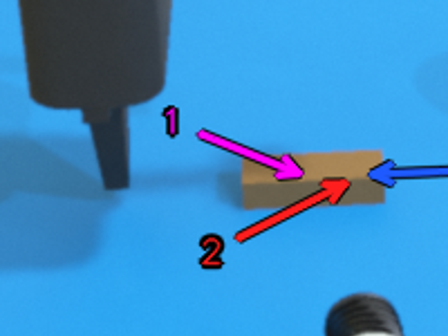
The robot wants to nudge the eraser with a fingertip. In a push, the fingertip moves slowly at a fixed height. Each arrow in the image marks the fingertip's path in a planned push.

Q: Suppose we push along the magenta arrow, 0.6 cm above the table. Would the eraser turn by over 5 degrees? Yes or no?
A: Yes
